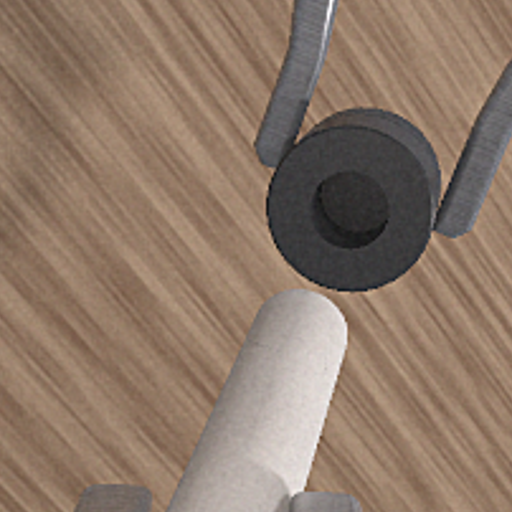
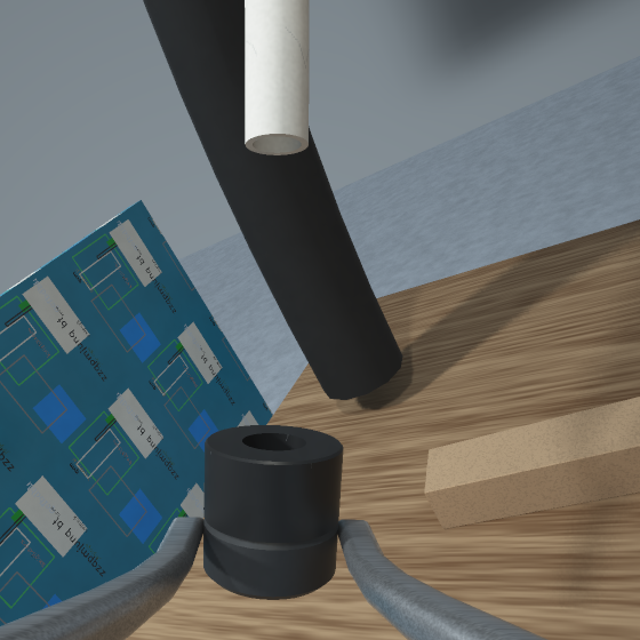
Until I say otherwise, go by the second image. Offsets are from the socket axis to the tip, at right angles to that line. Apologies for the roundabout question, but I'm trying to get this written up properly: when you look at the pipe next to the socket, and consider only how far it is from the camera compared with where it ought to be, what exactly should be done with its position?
Move it closer to the camera
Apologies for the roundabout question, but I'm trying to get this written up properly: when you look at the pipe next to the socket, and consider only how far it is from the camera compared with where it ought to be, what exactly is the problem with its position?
It's too far from the camera
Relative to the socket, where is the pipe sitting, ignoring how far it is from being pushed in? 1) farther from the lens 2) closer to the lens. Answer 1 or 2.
1
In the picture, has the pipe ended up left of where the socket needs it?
Yes
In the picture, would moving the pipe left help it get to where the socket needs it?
No
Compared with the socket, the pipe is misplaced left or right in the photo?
Left
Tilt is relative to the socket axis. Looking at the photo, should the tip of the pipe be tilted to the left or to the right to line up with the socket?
To the left.
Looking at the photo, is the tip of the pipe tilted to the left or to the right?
To the right.
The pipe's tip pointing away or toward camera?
toward
